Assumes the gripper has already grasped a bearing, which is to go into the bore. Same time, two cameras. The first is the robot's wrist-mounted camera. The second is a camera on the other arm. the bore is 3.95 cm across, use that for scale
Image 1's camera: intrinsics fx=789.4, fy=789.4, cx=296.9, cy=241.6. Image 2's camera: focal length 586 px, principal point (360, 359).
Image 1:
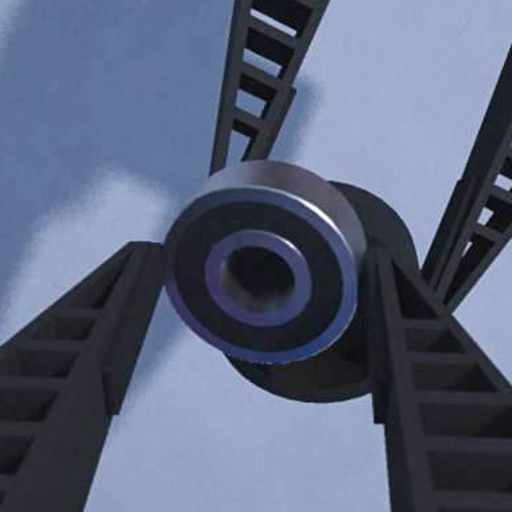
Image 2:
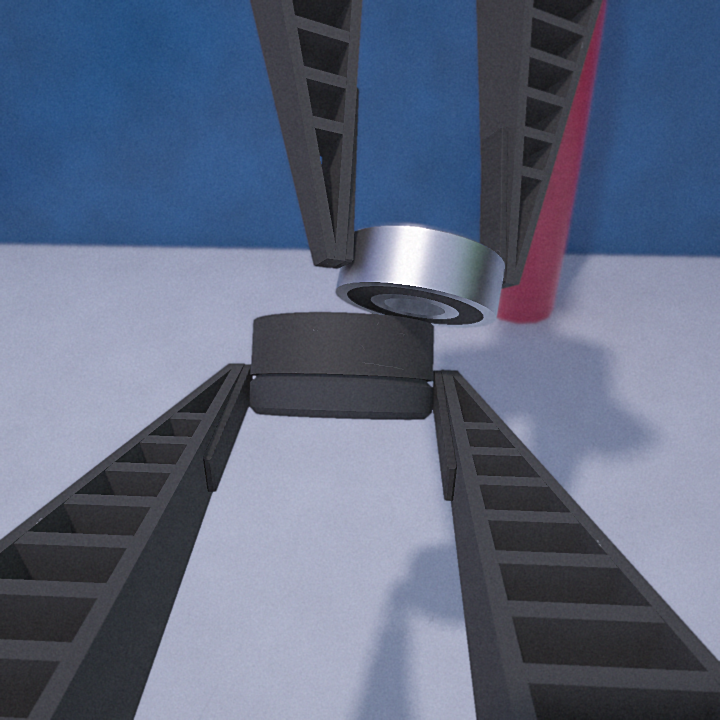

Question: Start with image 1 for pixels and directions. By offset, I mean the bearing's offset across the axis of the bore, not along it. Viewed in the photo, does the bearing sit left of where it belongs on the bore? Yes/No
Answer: Yes
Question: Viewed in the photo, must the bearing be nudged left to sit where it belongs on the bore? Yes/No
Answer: No
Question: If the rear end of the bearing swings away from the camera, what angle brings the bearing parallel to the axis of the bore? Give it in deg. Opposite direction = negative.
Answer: 1
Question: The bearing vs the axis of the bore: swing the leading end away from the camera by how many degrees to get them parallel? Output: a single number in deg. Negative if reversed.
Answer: -1
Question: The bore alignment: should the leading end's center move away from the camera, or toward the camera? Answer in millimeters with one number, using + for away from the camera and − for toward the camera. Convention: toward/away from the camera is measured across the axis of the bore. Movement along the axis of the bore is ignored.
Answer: 19
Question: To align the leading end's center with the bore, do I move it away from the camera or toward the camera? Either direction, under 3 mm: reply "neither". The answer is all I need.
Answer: Away
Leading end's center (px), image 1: (272, 249)
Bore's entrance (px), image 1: (319, 319)
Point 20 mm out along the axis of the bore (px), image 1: (318, 376)
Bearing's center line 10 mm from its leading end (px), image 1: (260, 272)
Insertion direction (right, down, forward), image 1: [0.03, -0.48, 0.88]
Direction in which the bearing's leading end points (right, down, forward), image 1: [0.19, -0.45, 0.87]
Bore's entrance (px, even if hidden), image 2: (344, 325)
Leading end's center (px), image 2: (414, 307)
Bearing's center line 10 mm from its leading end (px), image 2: (421, 267)
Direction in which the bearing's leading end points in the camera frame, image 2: [-0.19, 0.97, -0.12]
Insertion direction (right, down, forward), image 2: [-0.03, 1.00, -0.07]
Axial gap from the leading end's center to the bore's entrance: 3 mm
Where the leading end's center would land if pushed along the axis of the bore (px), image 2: (414, 320)
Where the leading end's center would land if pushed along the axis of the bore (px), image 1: (272, 241)
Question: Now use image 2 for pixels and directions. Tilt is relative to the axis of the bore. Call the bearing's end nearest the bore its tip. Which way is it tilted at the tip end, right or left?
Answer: left
